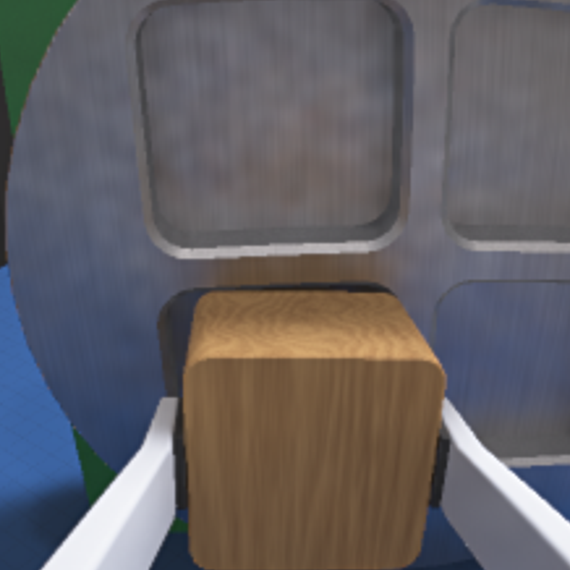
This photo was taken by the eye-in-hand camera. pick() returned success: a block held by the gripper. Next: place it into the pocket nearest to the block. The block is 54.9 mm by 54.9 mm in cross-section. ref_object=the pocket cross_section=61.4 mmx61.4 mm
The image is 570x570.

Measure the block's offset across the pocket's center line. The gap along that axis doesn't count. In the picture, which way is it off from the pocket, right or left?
right
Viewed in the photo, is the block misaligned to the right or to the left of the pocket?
Right
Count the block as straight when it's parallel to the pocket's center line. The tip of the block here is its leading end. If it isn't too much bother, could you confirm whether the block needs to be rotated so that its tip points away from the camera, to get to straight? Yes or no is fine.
No
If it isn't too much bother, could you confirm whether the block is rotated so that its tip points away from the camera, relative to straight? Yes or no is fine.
Yes
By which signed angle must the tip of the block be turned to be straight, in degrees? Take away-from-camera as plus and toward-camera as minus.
-9°
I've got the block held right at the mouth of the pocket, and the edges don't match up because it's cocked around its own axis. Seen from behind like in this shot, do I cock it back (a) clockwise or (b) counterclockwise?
b
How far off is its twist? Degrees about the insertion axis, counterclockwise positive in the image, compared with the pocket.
-3
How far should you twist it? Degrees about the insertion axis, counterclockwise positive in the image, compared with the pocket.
+3
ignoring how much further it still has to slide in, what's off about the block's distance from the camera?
it's too close
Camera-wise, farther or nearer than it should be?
Nearer
